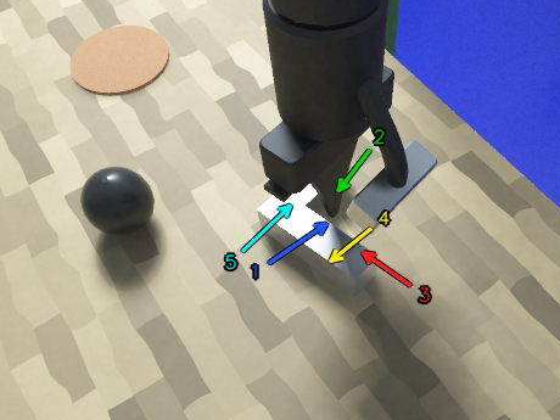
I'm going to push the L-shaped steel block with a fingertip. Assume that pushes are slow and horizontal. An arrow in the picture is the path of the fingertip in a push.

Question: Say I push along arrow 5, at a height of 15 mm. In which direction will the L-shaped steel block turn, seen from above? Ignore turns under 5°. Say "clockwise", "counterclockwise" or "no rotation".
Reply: clockwise
